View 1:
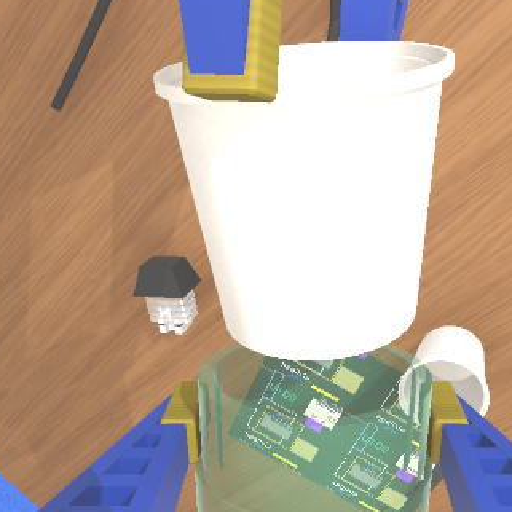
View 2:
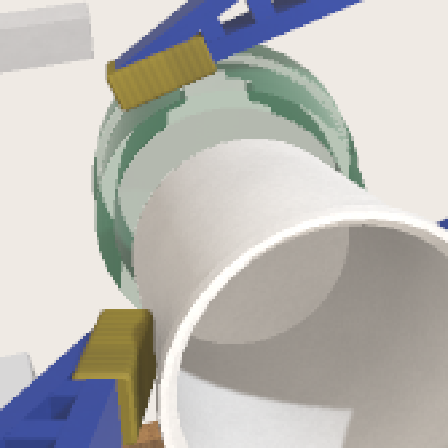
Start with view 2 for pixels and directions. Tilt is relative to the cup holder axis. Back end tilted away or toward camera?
away
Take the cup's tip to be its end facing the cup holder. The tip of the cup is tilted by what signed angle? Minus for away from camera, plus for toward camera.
+2°
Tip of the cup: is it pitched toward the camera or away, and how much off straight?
Toward, 2°
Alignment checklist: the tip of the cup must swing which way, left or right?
right
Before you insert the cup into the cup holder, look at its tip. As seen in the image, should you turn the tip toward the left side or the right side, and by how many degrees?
The right side, 12 degrees
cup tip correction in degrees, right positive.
12
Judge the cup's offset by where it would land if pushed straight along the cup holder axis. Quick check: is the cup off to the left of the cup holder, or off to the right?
It's off to the right.
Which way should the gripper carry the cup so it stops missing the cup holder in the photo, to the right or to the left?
It should carry it to the left.
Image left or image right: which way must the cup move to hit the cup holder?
Image left
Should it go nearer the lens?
No
